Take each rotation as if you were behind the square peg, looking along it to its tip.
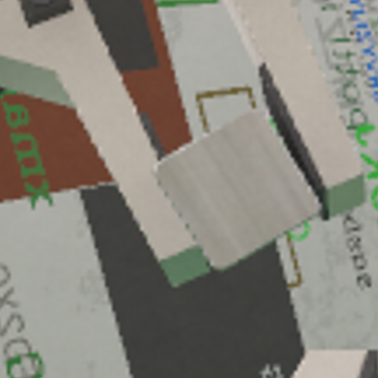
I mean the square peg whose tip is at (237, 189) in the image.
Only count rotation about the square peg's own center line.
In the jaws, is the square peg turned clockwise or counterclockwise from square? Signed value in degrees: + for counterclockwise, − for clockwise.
-8
